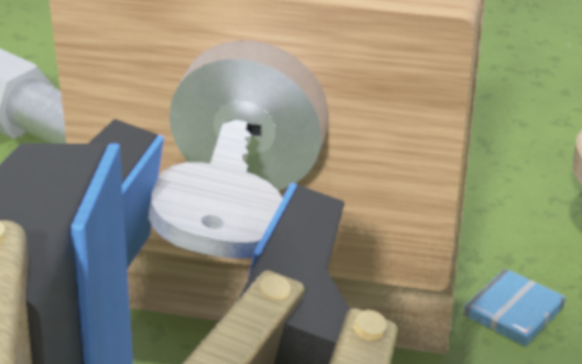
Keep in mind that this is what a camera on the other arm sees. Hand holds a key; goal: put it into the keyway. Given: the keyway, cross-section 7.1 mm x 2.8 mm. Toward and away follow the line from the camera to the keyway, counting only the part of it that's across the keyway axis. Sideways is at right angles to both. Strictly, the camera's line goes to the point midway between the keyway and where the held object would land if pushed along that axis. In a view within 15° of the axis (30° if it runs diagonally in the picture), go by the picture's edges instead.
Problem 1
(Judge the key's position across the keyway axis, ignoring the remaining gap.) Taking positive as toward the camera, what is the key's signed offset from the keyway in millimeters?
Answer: +1 mm

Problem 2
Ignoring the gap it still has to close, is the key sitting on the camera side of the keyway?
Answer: Yes

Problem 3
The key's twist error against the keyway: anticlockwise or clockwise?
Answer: The twist error is clockwise.

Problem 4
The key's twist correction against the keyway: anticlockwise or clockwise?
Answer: The twist correction is anticlockwise.

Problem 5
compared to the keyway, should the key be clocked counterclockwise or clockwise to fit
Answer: counterclockwise

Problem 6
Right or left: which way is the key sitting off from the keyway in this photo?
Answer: left

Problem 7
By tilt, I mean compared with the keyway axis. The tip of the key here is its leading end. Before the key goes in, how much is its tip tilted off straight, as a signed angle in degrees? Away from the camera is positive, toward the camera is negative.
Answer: +5°

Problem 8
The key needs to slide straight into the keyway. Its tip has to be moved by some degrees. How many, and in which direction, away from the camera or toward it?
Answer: 5 degrees, toward the camera.

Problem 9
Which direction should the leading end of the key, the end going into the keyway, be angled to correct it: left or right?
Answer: right

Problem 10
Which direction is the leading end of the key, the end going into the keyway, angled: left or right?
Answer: left
